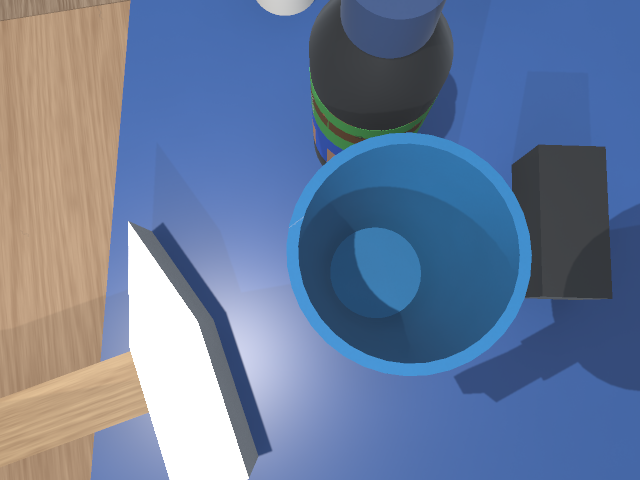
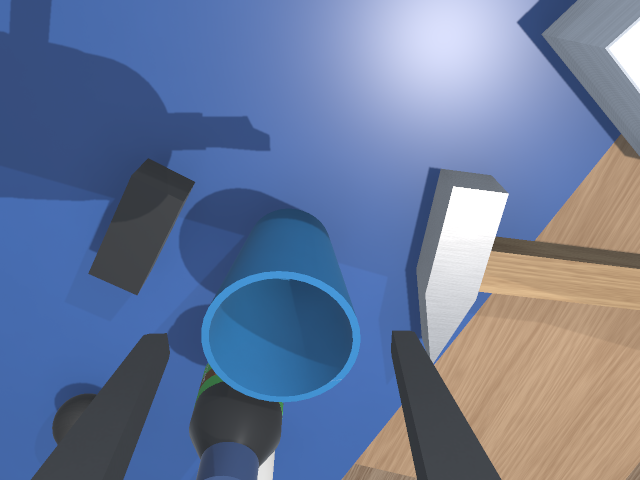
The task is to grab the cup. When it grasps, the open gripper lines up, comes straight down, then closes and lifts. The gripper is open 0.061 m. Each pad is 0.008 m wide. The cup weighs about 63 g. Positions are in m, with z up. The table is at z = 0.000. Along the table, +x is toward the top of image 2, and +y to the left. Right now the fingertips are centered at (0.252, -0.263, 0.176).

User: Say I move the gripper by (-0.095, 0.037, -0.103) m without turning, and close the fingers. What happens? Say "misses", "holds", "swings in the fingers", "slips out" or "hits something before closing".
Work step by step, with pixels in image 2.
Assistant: Open fingertips: (167, 373) and (284, 371)
Their height above the table: 0.073 m
Way in: a finger hits the cup at (291, 397).
Answer: hits something before closing

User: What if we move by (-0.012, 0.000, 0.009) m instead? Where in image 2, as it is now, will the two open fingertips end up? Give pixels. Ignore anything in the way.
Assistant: (165, 401) and (393, 398)

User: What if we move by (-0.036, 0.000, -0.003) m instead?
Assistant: (185, 434) and (383, 431)

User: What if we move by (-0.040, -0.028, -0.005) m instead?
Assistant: (277, 436) and (470, 433)
